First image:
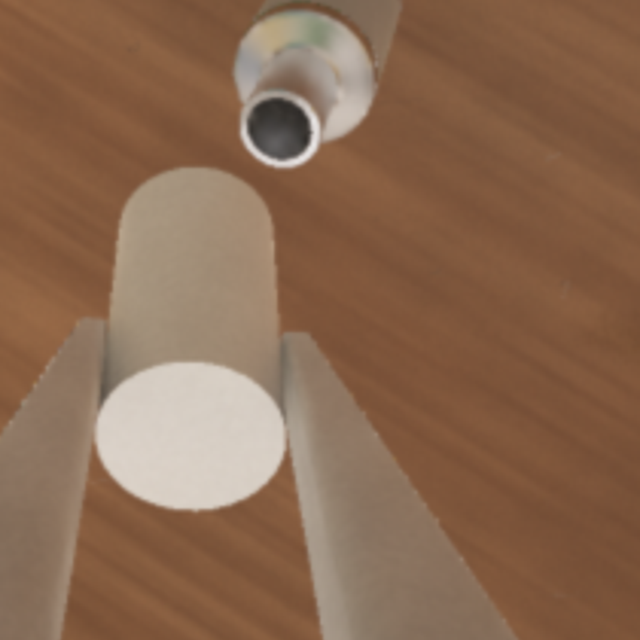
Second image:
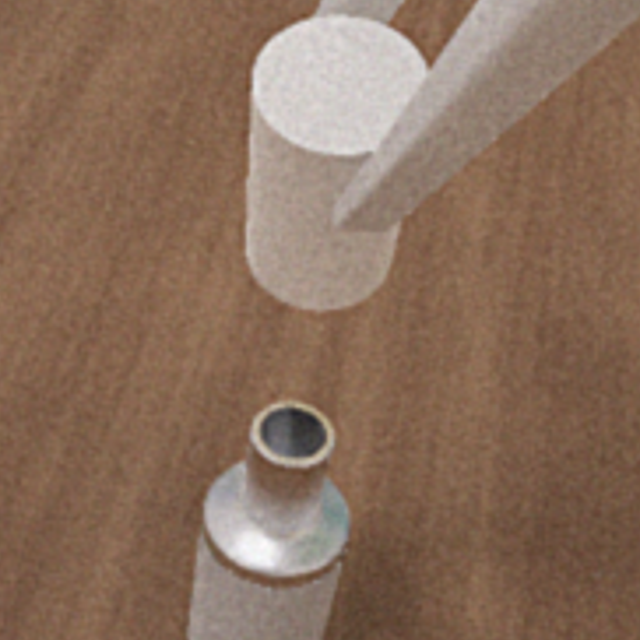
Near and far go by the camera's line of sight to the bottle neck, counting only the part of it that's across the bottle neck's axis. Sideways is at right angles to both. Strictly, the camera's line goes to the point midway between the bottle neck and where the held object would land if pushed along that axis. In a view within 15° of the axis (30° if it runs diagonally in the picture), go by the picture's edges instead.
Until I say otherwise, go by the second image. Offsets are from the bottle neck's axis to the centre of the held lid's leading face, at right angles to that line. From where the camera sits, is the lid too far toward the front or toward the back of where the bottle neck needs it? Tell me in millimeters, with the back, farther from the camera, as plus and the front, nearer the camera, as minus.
+3.7 mm
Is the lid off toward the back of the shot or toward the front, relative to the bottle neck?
Toward the back
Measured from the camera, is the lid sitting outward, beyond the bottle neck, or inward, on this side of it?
Outward
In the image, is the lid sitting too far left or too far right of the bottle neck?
Left
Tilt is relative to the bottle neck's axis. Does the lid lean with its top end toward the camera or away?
toward
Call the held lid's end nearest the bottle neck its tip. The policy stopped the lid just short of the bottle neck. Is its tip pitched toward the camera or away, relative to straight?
Its tip is pitched away from the camera.
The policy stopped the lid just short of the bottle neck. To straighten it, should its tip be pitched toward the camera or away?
Its tip should be pitched toward the camera.
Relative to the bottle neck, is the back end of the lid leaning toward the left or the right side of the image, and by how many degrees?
Toward the left side, 2 degrees
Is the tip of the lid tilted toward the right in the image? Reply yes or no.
yes
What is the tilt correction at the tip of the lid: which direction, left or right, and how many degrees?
Left, 2°
